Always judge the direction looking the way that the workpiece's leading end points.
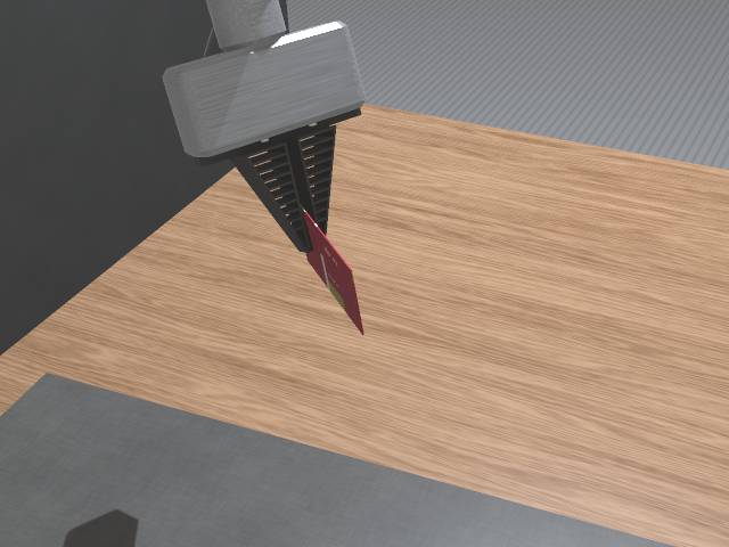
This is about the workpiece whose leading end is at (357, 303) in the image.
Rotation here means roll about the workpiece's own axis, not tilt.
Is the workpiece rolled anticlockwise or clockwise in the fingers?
Clockwise
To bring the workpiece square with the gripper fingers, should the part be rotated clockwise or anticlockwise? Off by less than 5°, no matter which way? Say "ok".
Anticlockwise
